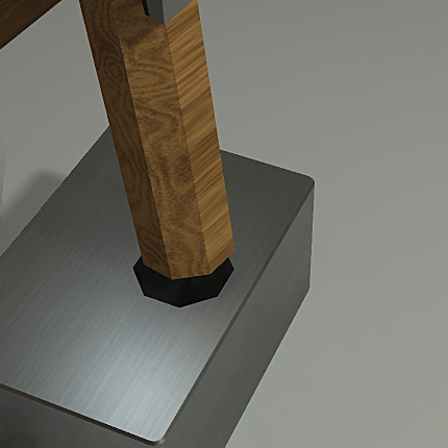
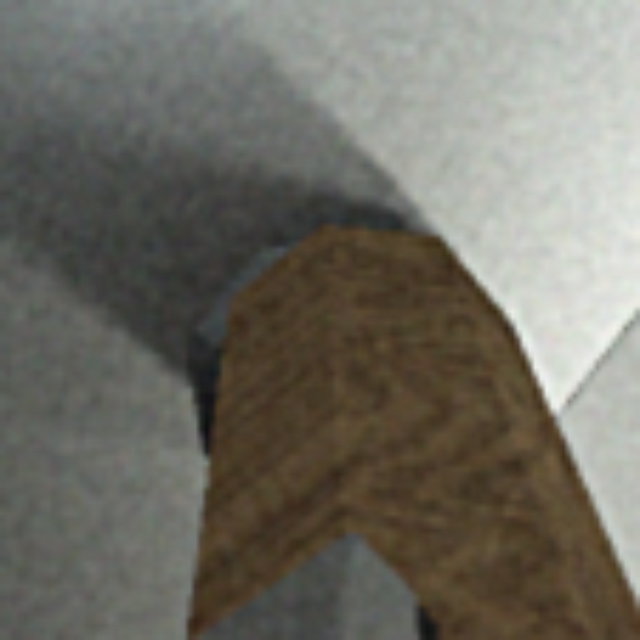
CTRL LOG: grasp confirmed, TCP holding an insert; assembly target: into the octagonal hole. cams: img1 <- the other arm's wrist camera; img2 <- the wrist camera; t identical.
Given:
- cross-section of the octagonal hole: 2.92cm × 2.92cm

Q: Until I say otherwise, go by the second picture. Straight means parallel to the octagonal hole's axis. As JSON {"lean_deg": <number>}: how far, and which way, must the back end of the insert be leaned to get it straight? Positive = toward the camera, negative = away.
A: {"lean_deg": -4}
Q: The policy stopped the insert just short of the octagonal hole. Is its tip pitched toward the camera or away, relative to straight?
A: Its tip is pitched away from the camera.
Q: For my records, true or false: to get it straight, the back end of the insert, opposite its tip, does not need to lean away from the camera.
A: False
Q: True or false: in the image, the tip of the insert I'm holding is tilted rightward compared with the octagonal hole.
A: True
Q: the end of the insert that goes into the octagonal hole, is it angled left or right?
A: right
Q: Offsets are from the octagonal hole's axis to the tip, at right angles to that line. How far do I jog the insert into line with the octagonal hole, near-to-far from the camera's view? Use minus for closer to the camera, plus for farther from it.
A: +2 mm
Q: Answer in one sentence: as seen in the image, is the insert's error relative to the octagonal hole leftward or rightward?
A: Its error is rightward.
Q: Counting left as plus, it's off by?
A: -3 mm
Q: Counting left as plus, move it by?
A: 3 mm
